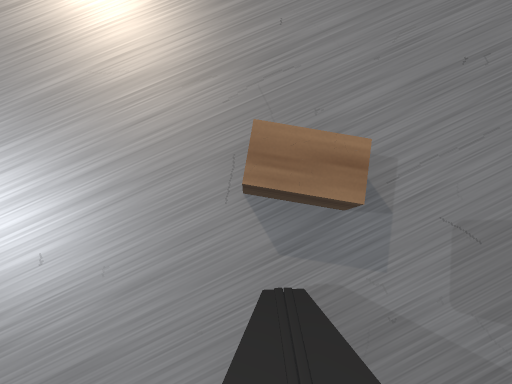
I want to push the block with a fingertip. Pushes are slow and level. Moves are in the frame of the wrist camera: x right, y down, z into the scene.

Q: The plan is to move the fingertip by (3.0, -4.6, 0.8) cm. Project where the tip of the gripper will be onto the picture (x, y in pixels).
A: (372, 153)

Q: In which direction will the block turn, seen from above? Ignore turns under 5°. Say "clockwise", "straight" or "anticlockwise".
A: anticlockwise

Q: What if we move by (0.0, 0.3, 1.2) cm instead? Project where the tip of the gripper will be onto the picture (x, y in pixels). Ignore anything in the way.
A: (279, 302)

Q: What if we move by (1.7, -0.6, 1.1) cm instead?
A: (329, 275)
